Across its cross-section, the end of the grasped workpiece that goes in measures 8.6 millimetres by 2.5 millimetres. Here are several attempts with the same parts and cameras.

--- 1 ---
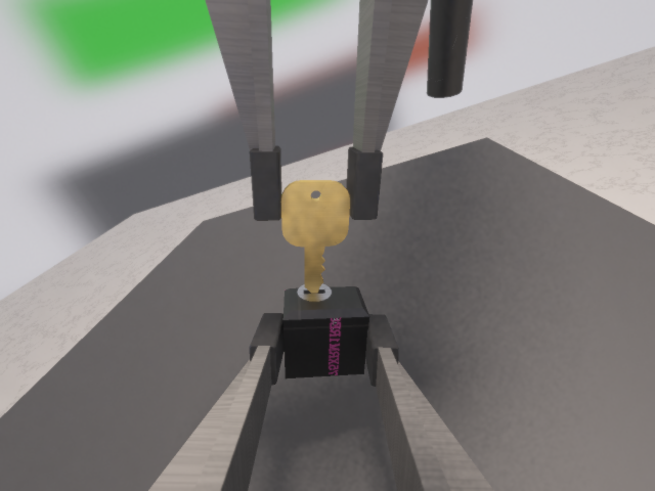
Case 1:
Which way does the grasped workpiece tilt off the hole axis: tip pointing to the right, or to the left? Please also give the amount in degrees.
0°

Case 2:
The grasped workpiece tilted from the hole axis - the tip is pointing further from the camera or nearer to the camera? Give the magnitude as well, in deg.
0°

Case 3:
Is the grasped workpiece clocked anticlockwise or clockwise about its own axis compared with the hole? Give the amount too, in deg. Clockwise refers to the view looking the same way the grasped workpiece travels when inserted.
0°

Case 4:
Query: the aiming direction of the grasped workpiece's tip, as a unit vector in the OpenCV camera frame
[-0.02, 0.93, 0.38]

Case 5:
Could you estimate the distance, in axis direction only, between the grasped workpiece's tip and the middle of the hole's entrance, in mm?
0.1 mm

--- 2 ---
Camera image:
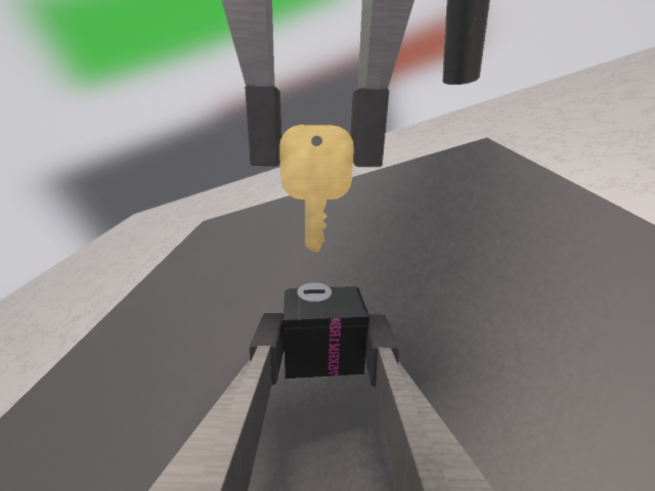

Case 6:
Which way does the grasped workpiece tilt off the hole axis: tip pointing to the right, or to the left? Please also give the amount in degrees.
0°

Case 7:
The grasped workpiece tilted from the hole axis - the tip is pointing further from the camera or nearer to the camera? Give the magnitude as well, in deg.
0°

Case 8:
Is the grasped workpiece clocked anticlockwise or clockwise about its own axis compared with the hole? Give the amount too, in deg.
Clockwise, 3°

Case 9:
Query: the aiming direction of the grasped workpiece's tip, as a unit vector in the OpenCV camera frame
[-0.02, 0.93, 0.38]

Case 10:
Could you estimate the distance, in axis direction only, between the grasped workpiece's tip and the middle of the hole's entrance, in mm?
19.4 mm

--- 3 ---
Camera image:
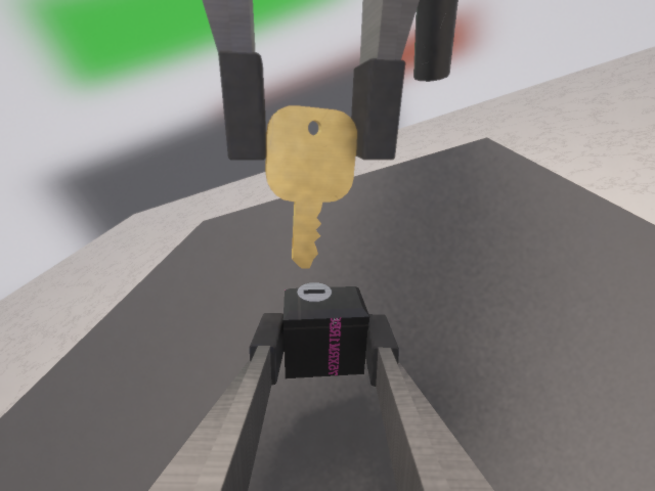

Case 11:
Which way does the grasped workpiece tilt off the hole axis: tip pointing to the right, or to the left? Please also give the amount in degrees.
Left, 3°

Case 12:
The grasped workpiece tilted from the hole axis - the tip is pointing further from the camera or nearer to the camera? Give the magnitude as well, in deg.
Nearer, 4°

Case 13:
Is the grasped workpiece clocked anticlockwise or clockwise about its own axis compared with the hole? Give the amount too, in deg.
Anticlockwise, 10°

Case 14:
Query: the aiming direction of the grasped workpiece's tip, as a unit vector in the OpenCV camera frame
[-0.07, 0.95, 0.30]

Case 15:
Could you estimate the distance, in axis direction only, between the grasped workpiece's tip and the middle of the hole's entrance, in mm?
24.7 mm

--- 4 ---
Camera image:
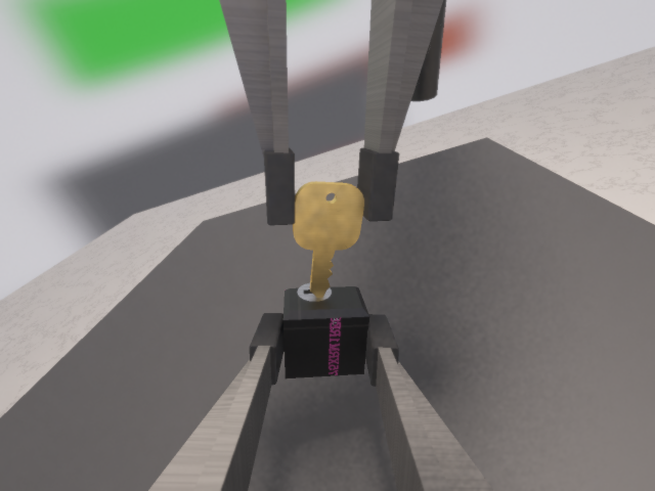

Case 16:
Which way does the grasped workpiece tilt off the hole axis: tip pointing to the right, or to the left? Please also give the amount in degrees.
Left, 4°

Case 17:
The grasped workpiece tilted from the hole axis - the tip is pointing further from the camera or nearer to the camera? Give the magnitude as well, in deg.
Nearer, 1°

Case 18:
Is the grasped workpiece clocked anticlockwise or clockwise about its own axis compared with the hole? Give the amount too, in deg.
Anticlockwise, 5°

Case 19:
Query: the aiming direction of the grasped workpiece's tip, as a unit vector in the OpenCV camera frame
[-0.10, 0.93, 0.37]

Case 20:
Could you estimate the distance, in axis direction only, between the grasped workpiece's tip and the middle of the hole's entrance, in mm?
0.3 mm

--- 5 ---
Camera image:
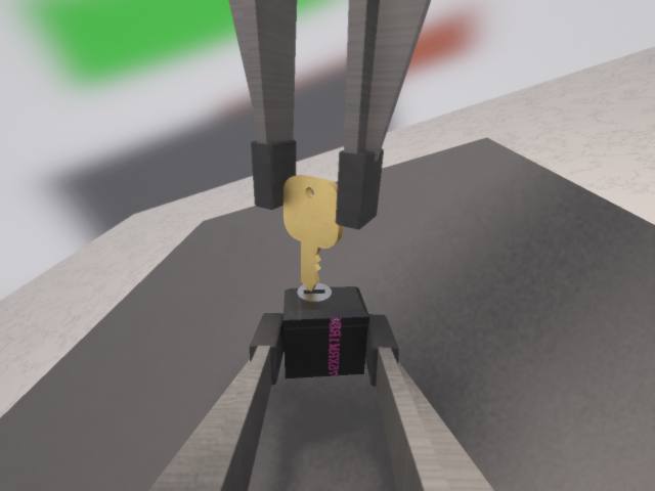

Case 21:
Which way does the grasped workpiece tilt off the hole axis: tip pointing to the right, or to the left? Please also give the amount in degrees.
Left, 1°

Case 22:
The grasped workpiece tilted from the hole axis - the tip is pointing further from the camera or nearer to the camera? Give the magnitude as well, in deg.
Further, 2°

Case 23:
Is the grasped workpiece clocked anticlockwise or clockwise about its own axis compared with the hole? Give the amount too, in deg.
Clockwise, 40°

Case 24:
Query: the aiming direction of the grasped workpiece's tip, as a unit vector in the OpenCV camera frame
[-0.03, 0.92, 0.40]

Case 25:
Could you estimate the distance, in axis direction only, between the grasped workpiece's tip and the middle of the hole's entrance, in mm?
1.6 mm

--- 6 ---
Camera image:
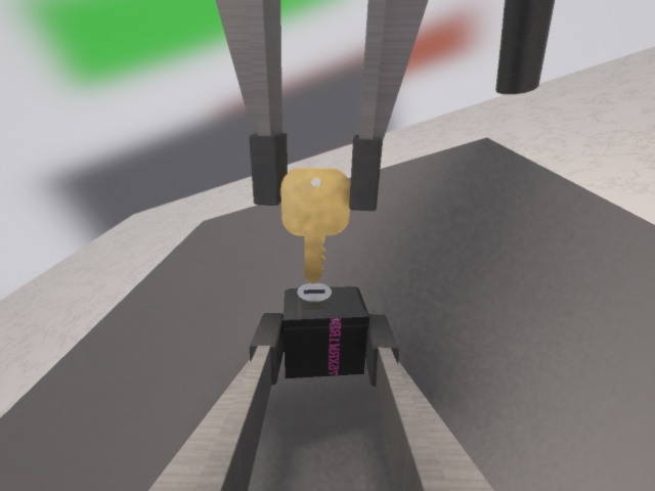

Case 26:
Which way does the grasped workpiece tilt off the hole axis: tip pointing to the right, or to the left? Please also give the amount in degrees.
0°

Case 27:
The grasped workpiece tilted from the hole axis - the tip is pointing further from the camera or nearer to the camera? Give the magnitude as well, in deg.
0°

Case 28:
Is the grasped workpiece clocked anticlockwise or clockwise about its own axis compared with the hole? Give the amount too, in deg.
0°

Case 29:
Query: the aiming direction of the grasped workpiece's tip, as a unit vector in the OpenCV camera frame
[-0.02, 0.93, 0.38]

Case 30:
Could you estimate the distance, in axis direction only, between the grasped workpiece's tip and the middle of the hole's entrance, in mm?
4.8 mm

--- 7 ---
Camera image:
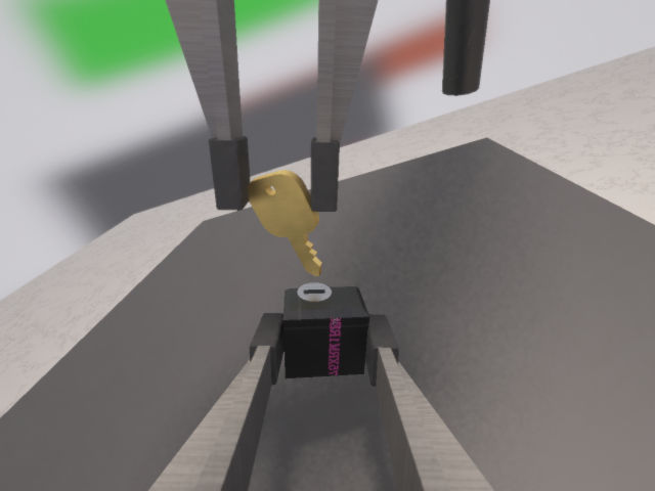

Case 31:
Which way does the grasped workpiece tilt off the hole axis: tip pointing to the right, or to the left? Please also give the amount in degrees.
Right, 24°

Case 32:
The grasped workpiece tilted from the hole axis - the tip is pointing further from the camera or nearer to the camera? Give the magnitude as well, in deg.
Further, 6°

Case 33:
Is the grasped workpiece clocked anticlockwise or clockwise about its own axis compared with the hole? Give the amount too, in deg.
Clockwise, 31°

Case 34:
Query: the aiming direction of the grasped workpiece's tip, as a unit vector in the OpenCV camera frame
[0.39, 0.81, 0.44]

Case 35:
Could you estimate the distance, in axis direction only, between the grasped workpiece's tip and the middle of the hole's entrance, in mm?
6.4 mm

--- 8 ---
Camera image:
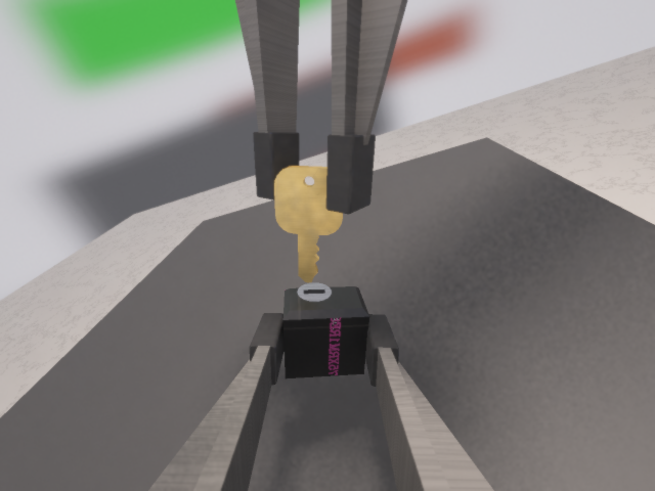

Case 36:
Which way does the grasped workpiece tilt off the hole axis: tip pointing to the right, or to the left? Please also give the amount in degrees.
0°

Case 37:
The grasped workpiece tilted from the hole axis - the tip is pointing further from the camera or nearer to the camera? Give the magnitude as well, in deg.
0°

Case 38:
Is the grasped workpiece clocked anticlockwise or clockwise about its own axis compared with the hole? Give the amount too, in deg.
Clockwise, 11°

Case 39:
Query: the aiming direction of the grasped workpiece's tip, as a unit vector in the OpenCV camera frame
[-0.02, 0.93, 0.38]

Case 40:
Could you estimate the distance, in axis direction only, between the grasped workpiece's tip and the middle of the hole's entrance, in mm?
5.3 mm
